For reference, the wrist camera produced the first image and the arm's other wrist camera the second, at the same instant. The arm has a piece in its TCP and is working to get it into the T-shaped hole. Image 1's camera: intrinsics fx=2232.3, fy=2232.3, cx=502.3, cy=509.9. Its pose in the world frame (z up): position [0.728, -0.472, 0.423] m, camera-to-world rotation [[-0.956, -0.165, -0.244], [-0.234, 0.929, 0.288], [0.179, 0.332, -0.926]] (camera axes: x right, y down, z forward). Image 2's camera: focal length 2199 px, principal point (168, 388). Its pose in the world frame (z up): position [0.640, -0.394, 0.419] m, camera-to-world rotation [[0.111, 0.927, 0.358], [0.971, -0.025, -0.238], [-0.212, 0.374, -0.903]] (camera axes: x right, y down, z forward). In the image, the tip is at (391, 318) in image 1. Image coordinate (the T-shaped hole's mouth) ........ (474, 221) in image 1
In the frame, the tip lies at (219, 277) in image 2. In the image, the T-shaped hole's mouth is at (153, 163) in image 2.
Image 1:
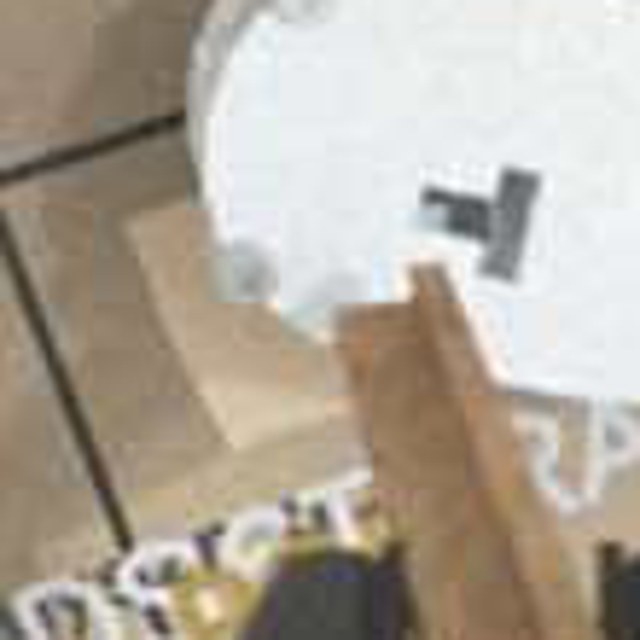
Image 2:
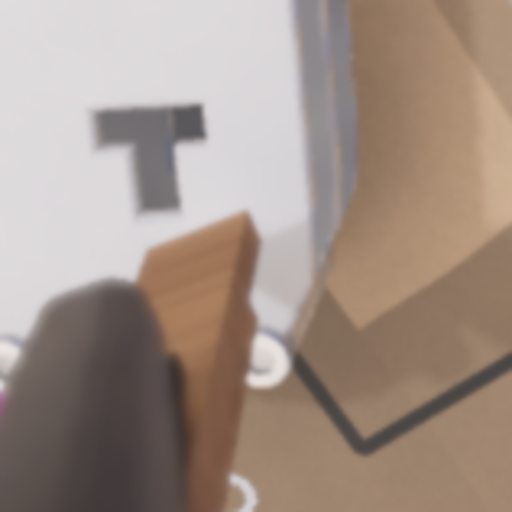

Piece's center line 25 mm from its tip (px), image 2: (192, 384)
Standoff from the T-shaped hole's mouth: 0.010 m

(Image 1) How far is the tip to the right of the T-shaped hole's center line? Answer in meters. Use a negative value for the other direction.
-0.008

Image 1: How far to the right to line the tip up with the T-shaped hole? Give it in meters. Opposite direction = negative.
0.008
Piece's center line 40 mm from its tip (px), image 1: (468, 549)

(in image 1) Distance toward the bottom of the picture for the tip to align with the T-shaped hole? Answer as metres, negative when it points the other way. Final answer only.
-0.005
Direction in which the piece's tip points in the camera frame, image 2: [0.10, -0.35, 0.93]
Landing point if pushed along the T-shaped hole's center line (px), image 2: (242, 237)
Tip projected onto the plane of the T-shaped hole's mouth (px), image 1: (374, 286)

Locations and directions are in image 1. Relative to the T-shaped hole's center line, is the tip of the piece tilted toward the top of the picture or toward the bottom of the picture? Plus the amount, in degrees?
Up, 7 degrees

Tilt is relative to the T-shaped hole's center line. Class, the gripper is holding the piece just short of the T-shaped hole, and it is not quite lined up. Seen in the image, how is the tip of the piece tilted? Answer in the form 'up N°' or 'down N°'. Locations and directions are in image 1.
up 7°

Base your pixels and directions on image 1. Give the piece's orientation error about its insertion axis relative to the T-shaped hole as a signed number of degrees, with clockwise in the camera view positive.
-18°

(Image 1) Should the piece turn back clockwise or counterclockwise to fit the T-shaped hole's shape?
clockwise

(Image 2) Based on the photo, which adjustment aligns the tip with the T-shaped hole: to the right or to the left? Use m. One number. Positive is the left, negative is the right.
0.008

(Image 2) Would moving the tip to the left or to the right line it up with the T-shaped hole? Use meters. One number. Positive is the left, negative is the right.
0.008
